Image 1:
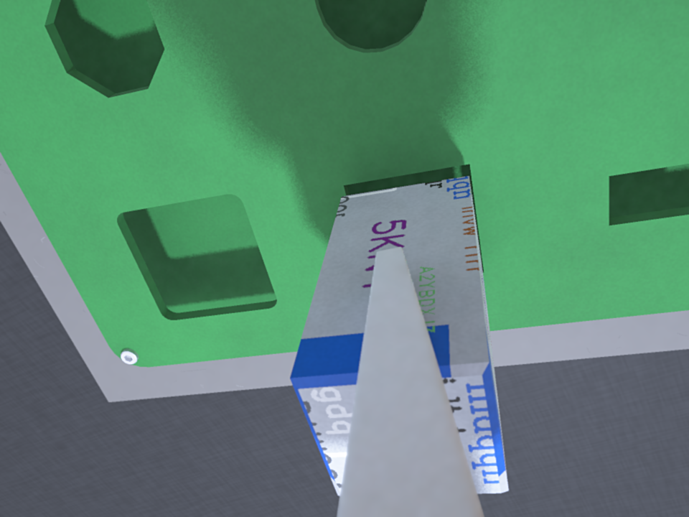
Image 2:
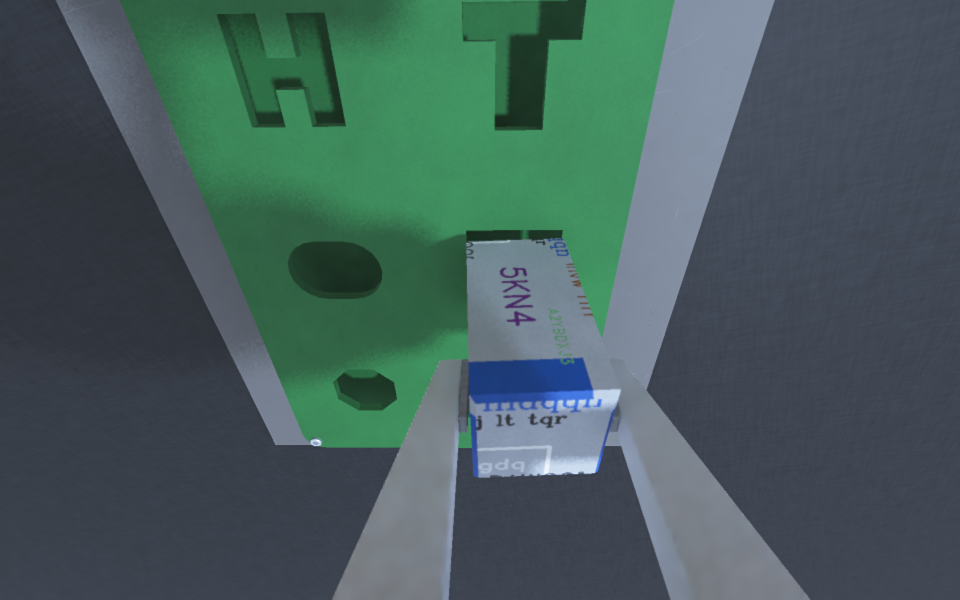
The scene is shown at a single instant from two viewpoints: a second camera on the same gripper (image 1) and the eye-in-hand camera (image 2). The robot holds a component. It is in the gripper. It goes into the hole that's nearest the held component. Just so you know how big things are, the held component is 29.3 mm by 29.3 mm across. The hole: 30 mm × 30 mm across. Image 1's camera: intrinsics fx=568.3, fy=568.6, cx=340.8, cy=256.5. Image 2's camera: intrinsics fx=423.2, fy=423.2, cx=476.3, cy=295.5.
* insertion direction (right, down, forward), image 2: [0.01, -0.59, 0.81]
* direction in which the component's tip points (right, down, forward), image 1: [0.14, -0.56, 0.82]
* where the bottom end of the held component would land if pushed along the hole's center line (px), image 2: (512, 271)
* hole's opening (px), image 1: (415, 230)
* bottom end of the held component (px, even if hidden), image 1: (415, 237)
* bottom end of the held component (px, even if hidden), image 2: (513, 277)
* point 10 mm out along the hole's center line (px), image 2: (514, 288)
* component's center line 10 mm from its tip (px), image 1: (413, 261)
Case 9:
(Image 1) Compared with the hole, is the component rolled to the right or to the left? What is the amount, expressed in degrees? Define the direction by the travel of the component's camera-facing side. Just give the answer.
left, 1 deg
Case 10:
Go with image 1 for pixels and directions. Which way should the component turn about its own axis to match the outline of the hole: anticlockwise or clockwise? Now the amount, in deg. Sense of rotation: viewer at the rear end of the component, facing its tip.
clockwise, 1 deg
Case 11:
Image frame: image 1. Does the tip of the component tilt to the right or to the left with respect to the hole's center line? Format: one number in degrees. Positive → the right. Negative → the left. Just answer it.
+1
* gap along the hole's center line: 4 mm
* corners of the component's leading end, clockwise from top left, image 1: (348, 197), (464, 179), (478, 275), (372, 288)
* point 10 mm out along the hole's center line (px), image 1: (415, 250)
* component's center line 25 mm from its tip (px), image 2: (522, 329)
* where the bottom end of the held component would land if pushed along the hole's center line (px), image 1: (415, 230)
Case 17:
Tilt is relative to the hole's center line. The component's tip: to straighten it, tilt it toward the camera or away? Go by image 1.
Away, by 3°.
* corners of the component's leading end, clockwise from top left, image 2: (470, 242), (558, 239), (551, 308), (472, 310)
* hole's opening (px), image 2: (512, 270)
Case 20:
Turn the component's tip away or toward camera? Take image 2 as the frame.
away
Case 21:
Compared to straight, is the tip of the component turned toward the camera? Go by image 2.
Yes
